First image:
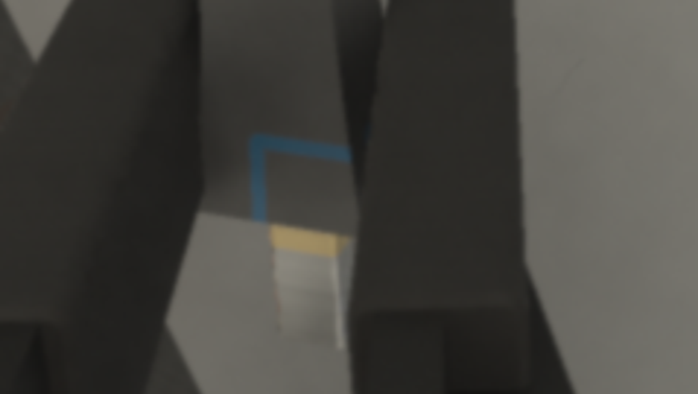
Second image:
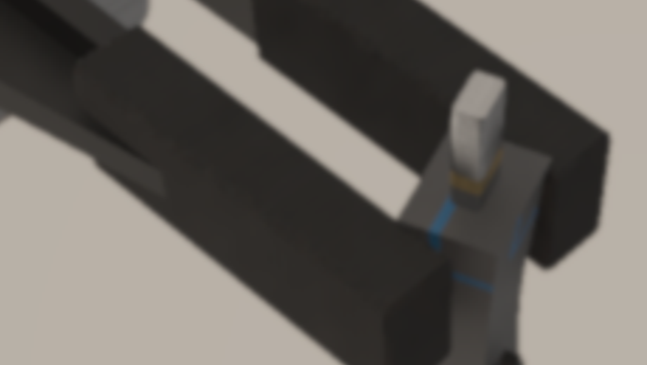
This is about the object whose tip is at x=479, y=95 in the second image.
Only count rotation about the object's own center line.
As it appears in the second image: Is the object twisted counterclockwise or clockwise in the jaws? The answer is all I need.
Counterclockwise
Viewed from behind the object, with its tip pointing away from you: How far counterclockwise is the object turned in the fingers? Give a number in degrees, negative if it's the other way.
-20
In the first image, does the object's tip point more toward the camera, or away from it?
Away
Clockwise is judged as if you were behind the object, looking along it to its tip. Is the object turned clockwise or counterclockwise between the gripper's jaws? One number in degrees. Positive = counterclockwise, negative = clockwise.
-20
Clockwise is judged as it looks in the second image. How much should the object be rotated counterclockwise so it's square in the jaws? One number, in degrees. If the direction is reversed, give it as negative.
-20
